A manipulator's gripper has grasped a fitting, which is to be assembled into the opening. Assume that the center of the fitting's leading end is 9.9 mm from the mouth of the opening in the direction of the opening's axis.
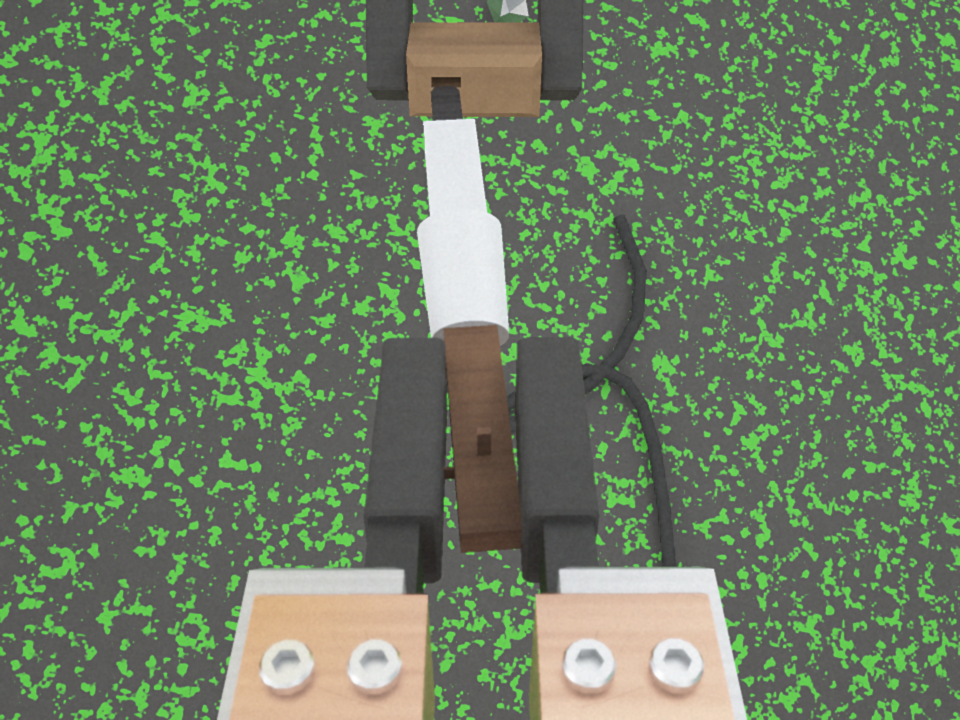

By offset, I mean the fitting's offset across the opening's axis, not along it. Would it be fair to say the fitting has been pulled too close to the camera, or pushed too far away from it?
pulled
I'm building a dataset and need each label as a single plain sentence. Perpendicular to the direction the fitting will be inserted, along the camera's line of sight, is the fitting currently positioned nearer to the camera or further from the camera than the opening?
It is positioned nearer to the camera.
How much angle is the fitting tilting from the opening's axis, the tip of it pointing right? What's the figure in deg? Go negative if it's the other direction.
-6
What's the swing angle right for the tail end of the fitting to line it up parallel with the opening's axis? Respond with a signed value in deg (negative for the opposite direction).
-6
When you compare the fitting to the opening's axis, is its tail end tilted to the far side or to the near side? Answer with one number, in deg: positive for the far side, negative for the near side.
8
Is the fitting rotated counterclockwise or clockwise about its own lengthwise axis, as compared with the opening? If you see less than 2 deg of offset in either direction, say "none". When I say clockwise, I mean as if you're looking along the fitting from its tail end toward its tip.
none
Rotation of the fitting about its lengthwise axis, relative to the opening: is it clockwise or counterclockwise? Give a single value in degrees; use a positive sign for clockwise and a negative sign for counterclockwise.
0
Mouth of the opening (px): (446, 82)
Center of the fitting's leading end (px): (444, 88)
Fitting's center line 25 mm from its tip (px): (453, 178)
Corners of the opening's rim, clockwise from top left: (430, 76), (461, 77), (461, 87), (431, 87)
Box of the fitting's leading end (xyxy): [435, 85, 453, 91]
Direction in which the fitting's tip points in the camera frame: [-0.09, -0.78, 0.62]
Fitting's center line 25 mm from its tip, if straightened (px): (439, 159)
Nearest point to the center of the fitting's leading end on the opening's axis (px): (444, 106)
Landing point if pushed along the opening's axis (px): (446, 64)
